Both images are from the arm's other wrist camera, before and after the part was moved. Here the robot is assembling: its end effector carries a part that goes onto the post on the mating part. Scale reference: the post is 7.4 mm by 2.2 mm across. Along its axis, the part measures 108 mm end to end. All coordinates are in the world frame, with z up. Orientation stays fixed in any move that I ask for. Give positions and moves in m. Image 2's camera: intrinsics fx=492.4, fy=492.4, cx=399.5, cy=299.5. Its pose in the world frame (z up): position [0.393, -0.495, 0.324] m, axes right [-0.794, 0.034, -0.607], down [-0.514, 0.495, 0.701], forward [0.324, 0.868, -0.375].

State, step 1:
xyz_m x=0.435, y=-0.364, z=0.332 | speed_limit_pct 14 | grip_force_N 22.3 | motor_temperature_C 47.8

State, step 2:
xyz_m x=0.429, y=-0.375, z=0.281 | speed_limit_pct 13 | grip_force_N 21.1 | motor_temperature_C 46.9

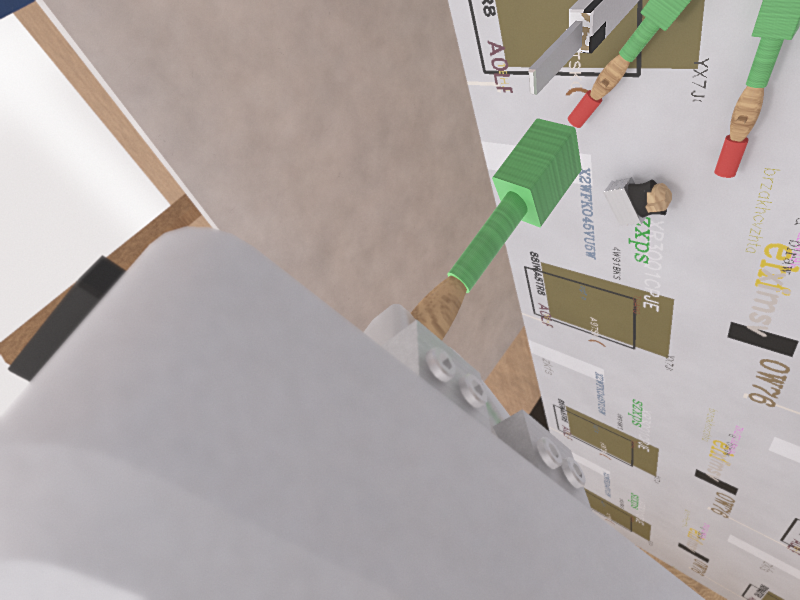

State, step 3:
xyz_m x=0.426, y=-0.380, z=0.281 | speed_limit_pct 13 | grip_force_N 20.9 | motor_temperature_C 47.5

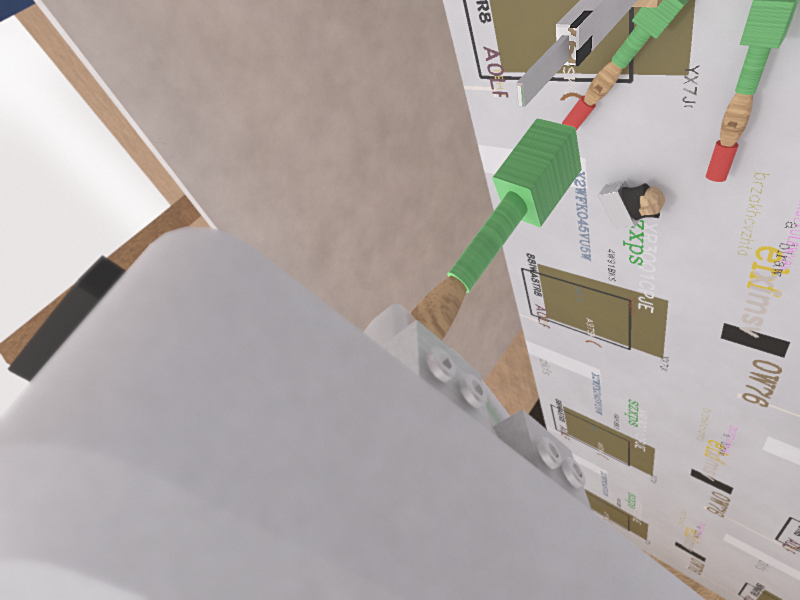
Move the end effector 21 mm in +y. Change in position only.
x=0.000, y=0.021, z=0.000
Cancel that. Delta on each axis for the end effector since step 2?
x=-0.003, y=-0.005, z=0.000
